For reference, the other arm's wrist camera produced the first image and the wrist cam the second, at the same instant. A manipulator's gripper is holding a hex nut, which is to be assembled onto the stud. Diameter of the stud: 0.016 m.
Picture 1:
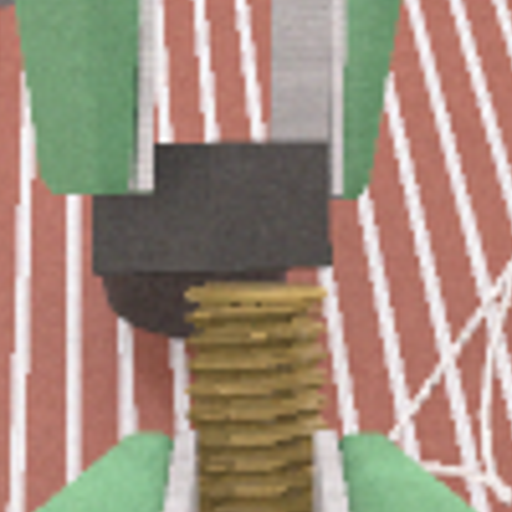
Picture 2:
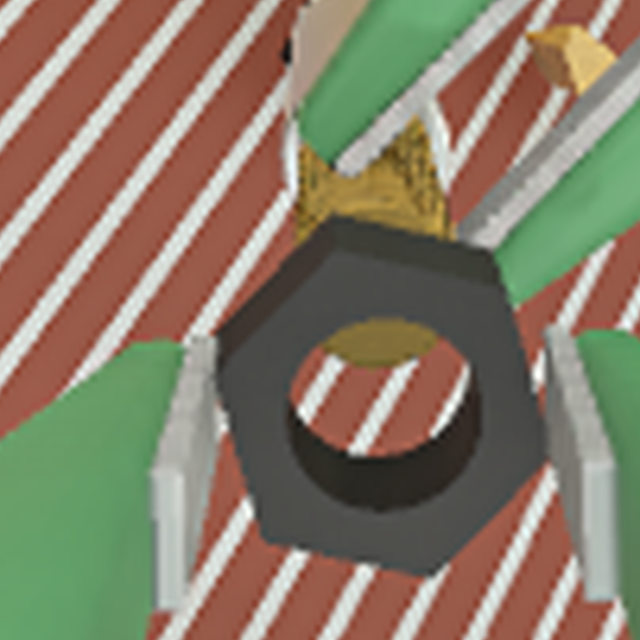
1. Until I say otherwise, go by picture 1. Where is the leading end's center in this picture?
(212, 268)

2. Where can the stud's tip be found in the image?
(256, 287)

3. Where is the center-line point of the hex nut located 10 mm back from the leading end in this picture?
(209, 177)

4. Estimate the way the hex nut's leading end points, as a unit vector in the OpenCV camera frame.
[0.03, 0.99, -0.13]

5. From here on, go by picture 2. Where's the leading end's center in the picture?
(377, 365)

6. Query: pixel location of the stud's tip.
(376, 286)

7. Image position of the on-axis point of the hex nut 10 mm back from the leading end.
(382, 402)

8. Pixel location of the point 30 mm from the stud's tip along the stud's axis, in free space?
(385, 386)

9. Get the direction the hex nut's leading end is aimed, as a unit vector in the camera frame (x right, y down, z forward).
[-0.06, -0.07, 1.00]

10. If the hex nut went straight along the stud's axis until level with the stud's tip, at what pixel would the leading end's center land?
(376, 360)

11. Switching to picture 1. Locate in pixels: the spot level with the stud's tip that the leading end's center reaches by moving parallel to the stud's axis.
(212, 285)

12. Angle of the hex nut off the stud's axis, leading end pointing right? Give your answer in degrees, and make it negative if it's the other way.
2

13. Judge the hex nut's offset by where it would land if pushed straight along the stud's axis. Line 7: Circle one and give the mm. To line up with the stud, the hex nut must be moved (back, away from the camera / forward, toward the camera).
Forward, toward the camera, 4.8 mm

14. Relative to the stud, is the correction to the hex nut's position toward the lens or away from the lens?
Toward the lens
